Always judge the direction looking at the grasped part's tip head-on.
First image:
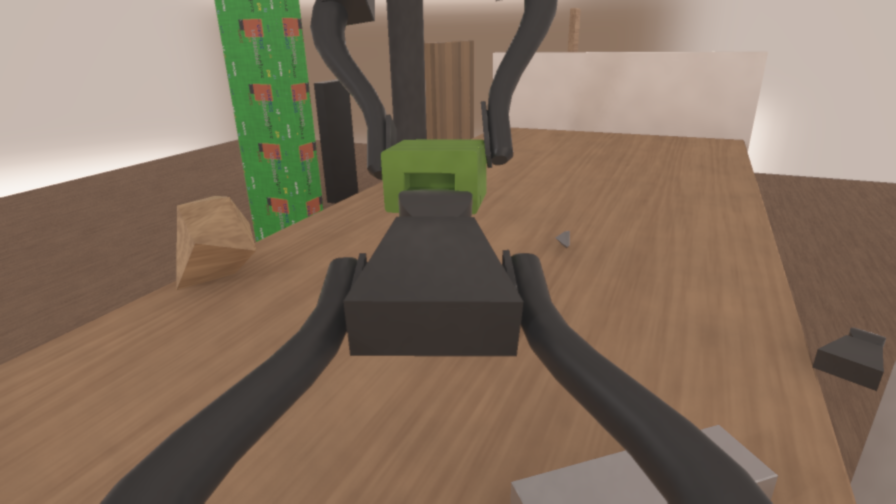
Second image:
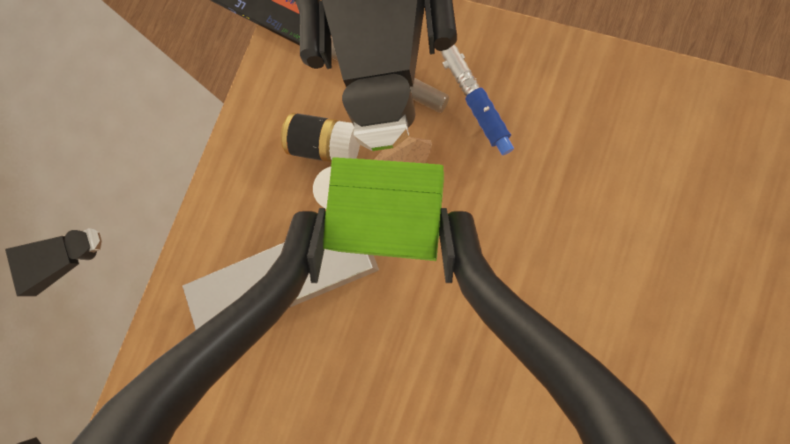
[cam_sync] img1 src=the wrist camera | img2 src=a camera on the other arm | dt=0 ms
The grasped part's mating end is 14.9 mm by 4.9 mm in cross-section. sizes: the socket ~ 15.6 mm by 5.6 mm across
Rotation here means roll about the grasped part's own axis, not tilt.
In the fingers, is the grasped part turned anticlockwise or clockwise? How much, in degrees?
anticlockwise, 2 degrees
